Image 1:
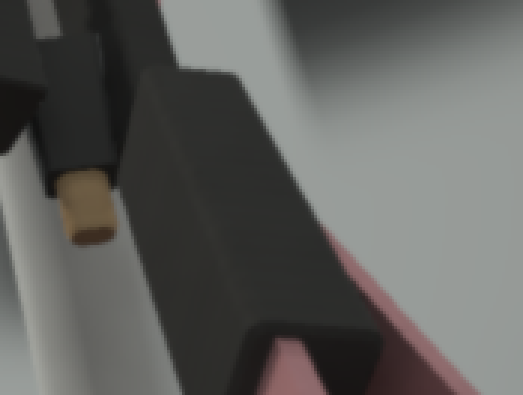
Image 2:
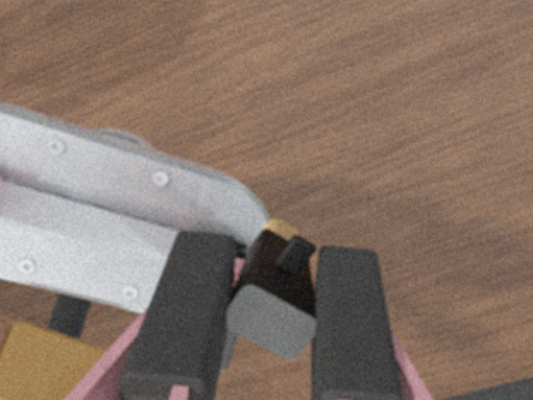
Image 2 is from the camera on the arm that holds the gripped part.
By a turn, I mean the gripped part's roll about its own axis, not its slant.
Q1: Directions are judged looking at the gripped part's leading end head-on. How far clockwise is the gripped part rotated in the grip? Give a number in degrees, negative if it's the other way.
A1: -27

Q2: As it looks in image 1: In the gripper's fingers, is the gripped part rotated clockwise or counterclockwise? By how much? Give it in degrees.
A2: counterclockwise, 27°

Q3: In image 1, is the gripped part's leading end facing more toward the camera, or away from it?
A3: toward

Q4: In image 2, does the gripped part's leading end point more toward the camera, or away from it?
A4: away
